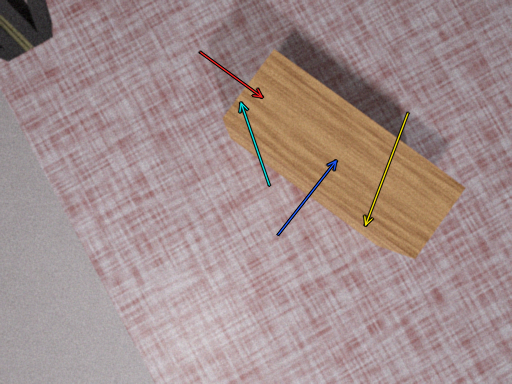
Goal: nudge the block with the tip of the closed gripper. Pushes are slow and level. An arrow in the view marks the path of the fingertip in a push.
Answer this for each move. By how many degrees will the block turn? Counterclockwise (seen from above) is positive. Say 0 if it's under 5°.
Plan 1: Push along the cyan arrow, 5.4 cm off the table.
-15
